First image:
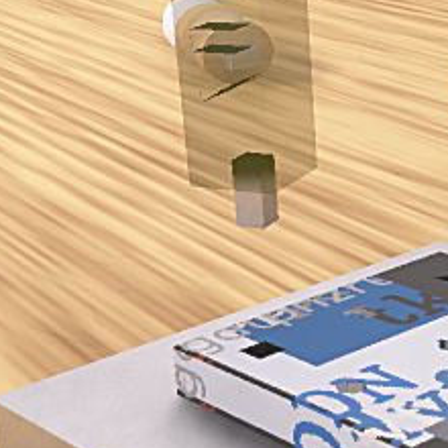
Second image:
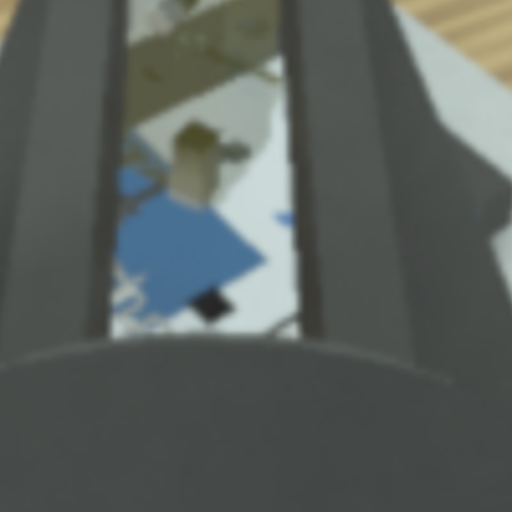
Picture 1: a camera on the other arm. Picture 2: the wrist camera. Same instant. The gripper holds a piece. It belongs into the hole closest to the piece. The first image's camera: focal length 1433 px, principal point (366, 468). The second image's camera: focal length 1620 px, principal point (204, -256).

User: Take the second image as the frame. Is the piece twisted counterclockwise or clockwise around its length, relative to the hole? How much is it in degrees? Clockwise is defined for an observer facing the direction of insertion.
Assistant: Unclear from this view: probably between 16° counterclockwise and 51° counterclockwise. I'd look again from closer, or from another side.
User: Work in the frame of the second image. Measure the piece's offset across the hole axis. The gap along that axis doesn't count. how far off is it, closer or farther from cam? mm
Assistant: farther, 0.8 mm
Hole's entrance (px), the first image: (262, 350)
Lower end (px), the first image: (258, 223)
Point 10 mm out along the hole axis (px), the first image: (257, 289)
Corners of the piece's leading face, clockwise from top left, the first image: (236, 226), (251, 217), (278, 220), (264, 229)
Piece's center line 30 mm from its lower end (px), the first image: (241, 18)
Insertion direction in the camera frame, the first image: [0.04, 0.89, 0.46]
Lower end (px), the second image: (194, 194)
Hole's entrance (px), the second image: (211, 305)
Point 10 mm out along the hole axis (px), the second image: (214, 252)
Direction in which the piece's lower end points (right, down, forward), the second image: [-0.03, 0.87, 0.49]
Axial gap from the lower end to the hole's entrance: 19.5 mm
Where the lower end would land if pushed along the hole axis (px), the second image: (190, 300)
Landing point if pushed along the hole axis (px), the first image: (267, 342)
